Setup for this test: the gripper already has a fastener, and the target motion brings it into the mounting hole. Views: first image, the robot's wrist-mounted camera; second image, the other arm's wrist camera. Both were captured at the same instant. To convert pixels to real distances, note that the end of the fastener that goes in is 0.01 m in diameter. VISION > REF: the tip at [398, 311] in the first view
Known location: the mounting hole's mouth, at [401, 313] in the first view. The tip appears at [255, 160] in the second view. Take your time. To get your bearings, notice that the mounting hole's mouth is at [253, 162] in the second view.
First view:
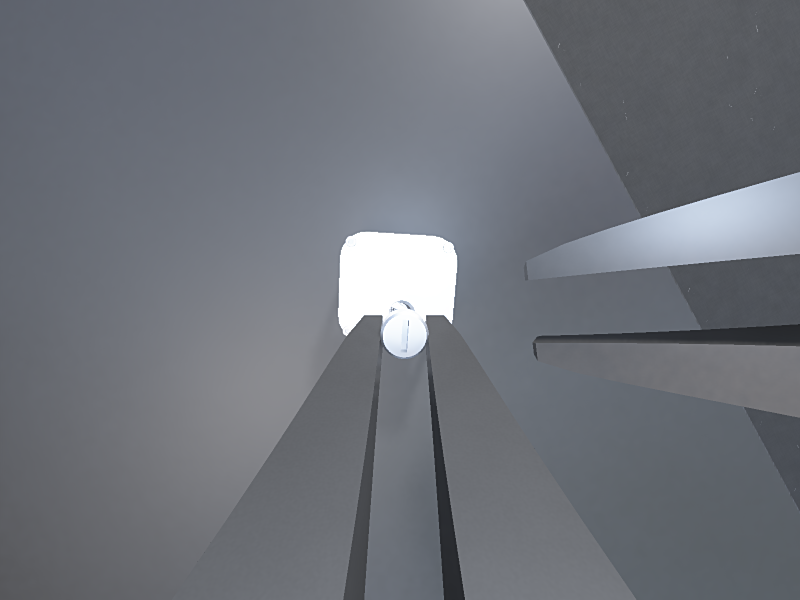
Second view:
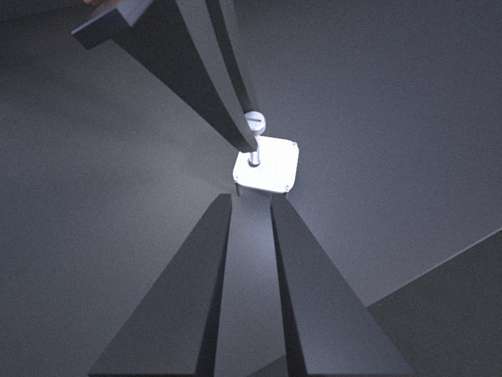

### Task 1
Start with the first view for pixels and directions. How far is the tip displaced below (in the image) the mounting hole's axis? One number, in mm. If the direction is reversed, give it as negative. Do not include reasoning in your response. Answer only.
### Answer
-1.3
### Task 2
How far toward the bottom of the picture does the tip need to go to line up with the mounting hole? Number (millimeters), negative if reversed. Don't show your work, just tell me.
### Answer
1.3
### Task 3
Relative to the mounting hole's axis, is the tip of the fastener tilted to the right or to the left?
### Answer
left
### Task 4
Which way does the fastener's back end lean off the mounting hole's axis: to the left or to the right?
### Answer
right
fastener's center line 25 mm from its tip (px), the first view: [400, 320]
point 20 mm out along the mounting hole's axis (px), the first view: [401, 320]
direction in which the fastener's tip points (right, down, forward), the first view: [-0.06, -0.16, 0.99]
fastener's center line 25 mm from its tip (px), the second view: [254, 145]
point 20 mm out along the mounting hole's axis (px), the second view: [252, 149]
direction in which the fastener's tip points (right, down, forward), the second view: [0.04, 0.43, 0.90]
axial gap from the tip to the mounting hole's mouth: 0.4 mm
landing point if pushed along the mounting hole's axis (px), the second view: [255, 160]
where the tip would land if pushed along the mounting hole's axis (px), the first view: [398, 311]
